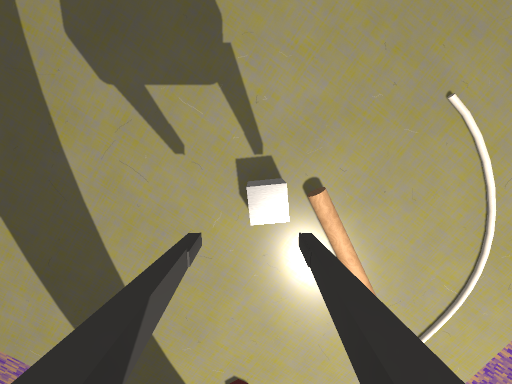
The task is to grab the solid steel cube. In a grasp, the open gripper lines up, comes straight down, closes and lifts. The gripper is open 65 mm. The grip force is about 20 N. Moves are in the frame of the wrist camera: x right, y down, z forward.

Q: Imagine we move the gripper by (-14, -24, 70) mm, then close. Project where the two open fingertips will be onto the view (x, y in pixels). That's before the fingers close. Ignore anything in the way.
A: (206, 199) and (270, 200)

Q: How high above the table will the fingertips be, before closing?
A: 15 mm

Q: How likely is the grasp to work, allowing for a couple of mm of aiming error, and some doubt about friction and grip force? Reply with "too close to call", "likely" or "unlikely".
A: unlikely

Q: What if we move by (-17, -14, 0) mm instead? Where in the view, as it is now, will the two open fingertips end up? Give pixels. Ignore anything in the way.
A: (177, 218) and (273, 218)

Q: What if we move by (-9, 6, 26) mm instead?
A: (198, 239) and (280, 240)

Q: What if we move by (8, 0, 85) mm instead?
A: (229, 221) and (290, 221)

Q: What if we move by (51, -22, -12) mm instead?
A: (280, 207) and (386, 207)

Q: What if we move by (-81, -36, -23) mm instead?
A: (48, 183) and (163, 183)

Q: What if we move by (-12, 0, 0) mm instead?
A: (184, 238) and (280, 239)

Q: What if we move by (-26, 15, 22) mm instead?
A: (176, 251) and (259, 252)
